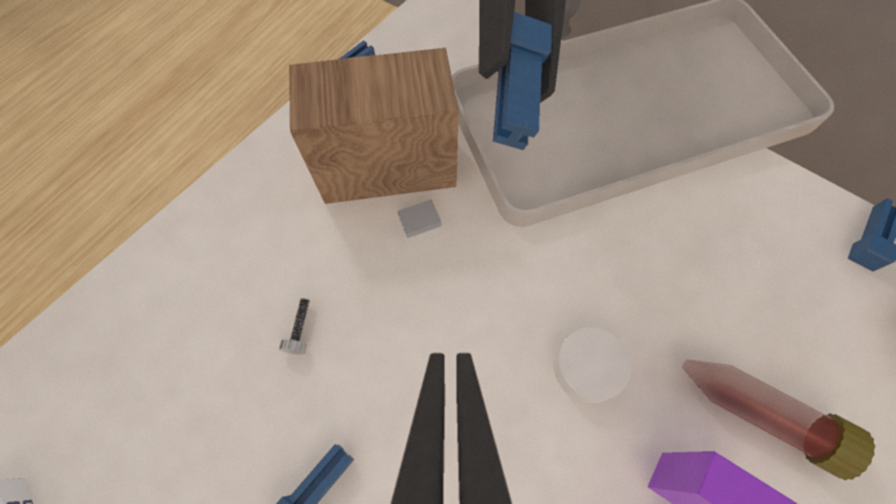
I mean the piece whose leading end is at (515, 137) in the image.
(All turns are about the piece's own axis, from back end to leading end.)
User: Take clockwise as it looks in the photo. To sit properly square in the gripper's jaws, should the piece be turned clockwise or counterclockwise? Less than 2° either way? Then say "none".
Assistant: Clockwise
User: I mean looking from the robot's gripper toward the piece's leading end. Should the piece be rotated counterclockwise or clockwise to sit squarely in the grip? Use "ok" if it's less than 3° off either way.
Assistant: Counterclockwise
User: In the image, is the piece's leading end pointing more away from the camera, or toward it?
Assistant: Toward
